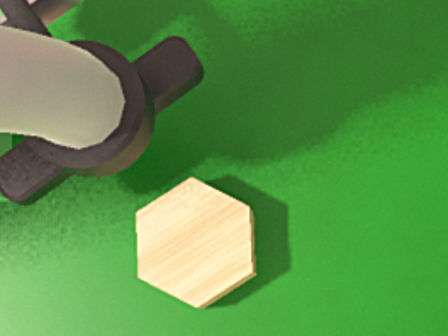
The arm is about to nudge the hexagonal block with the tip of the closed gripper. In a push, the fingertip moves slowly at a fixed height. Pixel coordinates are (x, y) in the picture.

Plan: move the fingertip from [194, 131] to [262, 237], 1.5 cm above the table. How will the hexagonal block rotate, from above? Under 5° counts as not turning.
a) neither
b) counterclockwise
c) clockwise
c

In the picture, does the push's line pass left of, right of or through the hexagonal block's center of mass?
Right of it

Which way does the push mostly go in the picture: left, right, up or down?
down
